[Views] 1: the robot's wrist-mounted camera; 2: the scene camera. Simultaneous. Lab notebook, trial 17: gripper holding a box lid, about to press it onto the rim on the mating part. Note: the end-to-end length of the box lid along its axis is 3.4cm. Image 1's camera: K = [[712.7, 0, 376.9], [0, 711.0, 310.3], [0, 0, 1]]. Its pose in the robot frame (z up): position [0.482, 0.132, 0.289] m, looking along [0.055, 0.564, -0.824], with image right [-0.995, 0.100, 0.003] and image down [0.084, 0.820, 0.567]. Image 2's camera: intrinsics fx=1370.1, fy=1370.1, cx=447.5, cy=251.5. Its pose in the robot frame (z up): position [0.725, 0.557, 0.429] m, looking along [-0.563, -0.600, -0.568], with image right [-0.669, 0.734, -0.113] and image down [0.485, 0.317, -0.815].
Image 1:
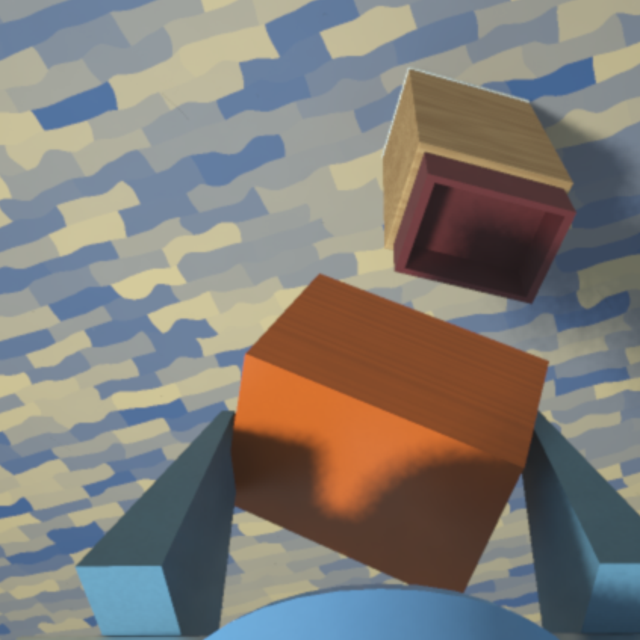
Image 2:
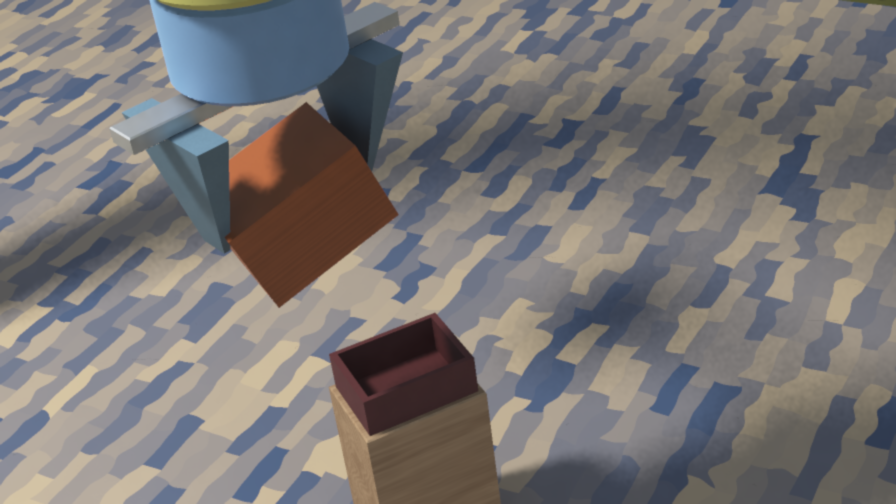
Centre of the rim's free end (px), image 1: [482, 242]
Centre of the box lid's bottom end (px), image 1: [408, 385]
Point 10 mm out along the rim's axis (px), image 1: [487, 259]
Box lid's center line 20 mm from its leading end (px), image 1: [380, 440]
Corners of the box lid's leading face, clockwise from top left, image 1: [319, 272], [549, 360], [490, 489], [291, 406]
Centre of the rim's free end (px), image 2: [400, 355]
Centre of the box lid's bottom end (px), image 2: [315, 236]
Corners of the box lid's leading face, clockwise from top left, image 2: [236, 256], [349, 169], [399, 215], [279, 308]
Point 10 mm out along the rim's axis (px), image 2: [397, 335]
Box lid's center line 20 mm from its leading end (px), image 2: [288, 197]
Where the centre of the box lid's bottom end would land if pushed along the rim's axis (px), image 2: [346, 386]
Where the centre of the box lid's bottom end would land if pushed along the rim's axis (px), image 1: [400, 237]
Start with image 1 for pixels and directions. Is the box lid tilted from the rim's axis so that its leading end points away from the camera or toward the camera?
Away
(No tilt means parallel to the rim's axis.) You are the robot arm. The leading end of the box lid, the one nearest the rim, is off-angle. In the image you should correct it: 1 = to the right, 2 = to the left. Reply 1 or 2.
2
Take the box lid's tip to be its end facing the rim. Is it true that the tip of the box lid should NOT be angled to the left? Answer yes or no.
no
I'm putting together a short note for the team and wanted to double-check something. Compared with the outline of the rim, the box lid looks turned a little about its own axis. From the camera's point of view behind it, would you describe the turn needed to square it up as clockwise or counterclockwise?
Clockwise
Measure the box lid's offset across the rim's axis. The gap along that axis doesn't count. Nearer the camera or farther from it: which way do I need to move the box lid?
Farther from it.
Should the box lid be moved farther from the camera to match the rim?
Yes
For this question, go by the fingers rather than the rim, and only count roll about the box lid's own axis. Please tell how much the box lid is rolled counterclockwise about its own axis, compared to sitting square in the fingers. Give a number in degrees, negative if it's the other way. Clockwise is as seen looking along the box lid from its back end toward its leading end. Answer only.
-14
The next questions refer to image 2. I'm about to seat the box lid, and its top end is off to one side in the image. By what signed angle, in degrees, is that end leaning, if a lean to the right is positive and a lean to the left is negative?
-19°
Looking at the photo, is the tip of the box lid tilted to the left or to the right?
To the right.
